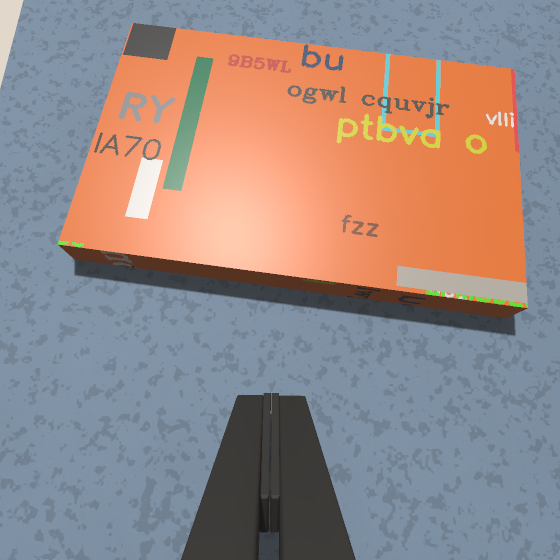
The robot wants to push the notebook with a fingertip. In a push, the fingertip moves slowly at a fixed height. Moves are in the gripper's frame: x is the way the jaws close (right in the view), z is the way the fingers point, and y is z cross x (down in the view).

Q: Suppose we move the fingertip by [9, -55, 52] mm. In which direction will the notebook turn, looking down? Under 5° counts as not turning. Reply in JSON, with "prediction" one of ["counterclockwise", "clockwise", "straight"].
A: {"prediction": "straight"}
